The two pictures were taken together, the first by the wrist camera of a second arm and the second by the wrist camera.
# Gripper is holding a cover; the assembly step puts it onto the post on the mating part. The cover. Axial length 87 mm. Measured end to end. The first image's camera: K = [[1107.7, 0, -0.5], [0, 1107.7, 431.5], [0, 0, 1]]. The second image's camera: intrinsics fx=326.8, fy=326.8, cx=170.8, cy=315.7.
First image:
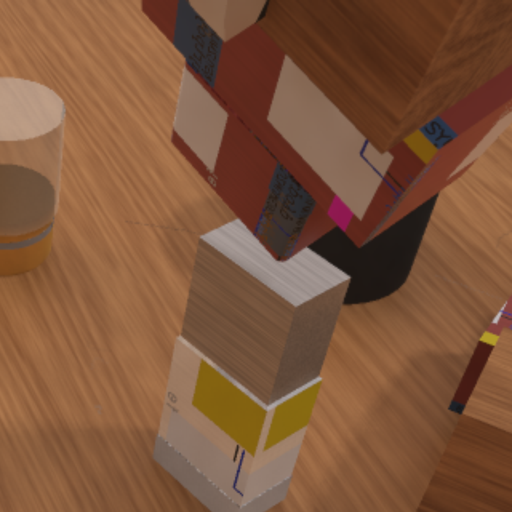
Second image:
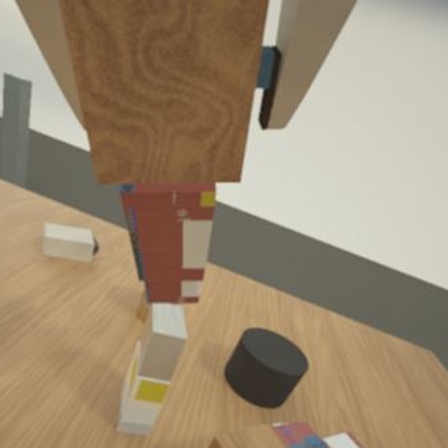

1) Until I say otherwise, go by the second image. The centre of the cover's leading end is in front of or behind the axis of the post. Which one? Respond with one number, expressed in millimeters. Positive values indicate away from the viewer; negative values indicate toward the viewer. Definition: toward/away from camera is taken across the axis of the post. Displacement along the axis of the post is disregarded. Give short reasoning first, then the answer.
The second image: bottom at (173,275), post at (169,318)
The first image: bottom at (268,169), post at (273,256)
Let g be the gap along the axis, d the offset away from the second image's camera, and s the offset to the right in the second image
s ≈ -4.5 mm
In the second image it looks 17.2 mm out along the axis: 0.85 g + 0.52 d + 0.01 s = 17.2
In the first image it looks -4.6 mm across the axis (right is positive): -0.67 d + 0.74 s = -4.6
Solving: g = 19.1 mm, d = 1.9 mm
Answer: 1.9
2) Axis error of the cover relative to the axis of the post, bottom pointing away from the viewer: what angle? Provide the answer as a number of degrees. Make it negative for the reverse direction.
23
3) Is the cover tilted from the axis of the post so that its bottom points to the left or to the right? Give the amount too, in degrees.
right, 14°
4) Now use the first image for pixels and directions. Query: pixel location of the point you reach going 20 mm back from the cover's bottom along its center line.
(291,103)
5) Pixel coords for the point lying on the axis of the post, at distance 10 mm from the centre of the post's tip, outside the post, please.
(285,212)
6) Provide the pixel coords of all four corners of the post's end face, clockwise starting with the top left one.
(199,236), (253,211), (350,277), (295,306)
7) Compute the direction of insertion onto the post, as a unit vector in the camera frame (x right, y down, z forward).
[-0.02, 0.69, 0.73]
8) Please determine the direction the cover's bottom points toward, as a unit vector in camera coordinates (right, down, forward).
[0.05, 0.29, 0.96]
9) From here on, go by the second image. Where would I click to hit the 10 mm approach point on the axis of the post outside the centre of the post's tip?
(175,299)
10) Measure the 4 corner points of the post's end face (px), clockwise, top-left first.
(152,300), (182,307), (187,339), (153,331)
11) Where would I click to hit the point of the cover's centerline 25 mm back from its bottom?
(172,225)
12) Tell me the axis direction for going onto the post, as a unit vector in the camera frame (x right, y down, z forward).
[-0.30, 0.81, 0.51]
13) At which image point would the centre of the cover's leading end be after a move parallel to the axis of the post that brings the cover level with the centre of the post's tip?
(160,312)
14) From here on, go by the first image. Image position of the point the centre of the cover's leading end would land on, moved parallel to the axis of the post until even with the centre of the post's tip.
(248,256)
